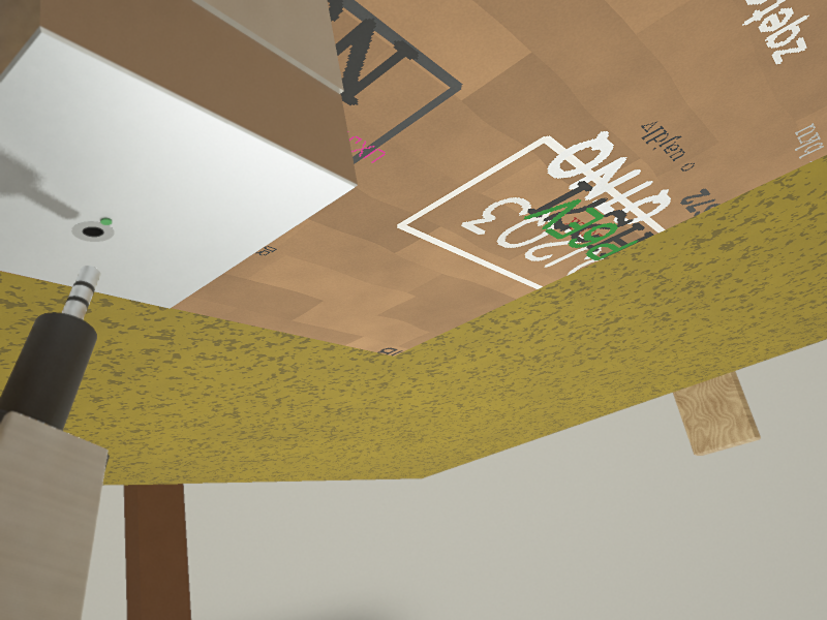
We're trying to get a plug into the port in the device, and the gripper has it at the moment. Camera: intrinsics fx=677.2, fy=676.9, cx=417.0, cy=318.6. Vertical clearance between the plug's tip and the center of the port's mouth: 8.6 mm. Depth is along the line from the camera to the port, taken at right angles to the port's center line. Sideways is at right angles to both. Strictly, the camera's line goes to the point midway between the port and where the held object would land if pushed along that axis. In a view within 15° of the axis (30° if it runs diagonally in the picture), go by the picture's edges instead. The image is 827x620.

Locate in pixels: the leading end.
(91, 270)

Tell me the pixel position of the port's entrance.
(93, 231)

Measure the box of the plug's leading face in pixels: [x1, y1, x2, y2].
[84, 265, 98, 274]

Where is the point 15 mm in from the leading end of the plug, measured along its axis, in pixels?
(64, 335)

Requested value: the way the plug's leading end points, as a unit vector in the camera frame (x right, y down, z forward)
[0.00, -0.78, 0.63]

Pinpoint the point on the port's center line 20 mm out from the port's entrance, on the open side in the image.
(94, 329)

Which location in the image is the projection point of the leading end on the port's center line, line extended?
(93, 272)

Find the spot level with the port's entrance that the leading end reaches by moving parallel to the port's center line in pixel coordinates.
(91, 229)

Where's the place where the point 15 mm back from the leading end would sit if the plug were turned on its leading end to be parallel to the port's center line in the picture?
(92, 346)

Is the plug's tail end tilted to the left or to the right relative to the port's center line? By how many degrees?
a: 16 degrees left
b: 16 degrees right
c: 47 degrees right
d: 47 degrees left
a

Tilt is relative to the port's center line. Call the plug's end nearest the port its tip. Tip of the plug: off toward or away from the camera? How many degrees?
Away, 12°

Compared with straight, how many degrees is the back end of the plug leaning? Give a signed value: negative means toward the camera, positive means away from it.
-12°

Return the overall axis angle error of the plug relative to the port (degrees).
20 degrees
